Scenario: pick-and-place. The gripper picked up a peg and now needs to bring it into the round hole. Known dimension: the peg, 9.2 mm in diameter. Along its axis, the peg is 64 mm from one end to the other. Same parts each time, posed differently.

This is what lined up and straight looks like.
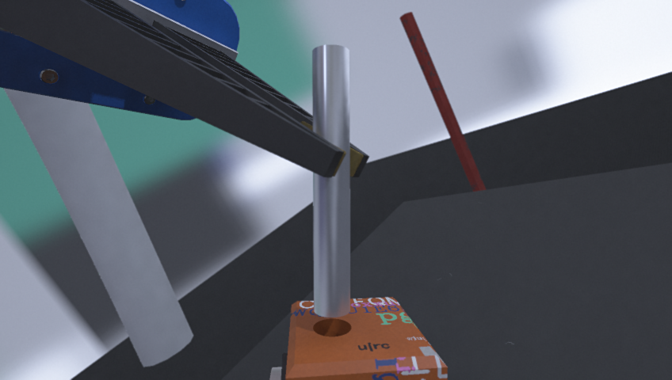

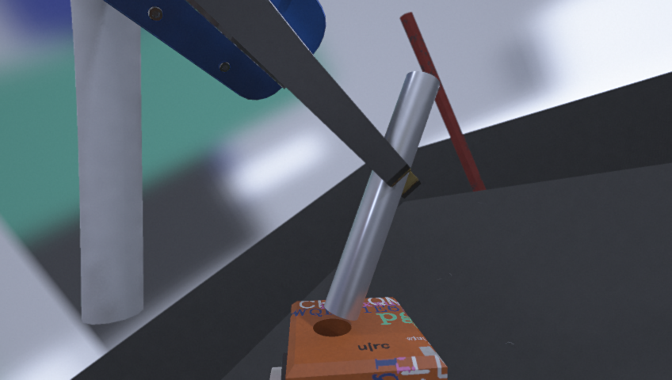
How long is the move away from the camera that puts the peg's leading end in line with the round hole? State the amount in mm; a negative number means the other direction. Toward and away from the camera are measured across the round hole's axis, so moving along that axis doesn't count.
-0.4
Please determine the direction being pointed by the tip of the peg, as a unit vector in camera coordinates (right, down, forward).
[-0.34, 0.94, -0.06]
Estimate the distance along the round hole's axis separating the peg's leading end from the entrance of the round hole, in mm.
3.8 mm

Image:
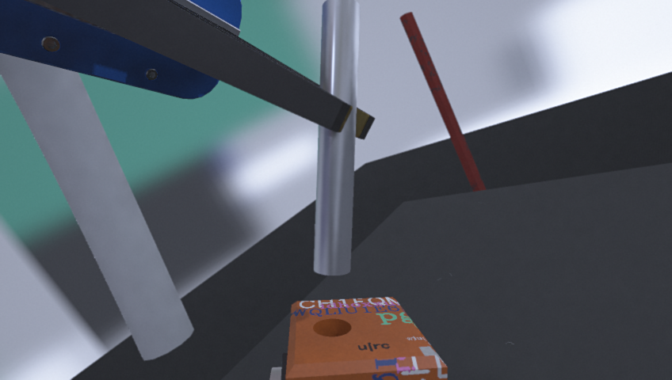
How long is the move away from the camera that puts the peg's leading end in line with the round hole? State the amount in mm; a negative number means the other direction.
+0.2
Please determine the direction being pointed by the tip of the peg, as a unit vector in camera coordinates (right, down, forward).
[-0.04, 1.00, 0.05]
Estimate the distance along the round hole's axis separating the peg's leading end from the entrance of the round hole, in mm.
14.8 mm

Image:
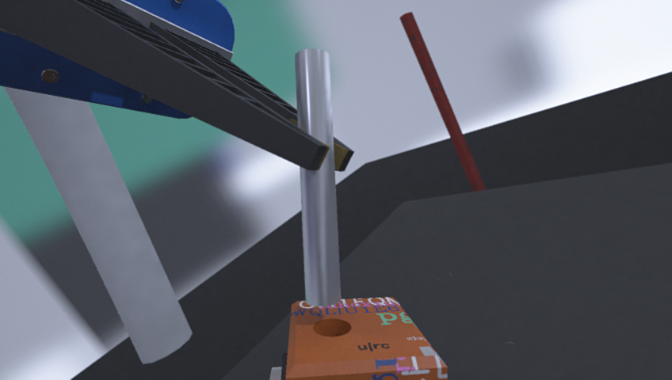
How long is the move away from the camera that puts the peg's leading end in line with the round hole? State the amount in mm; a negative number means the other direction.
-2.6
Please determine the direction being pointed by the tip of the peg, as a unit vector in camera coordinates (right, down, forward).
[0.05, 1.00, -0.02]
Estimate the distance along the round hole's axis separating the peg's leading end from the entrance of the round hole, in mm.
6.0 mm
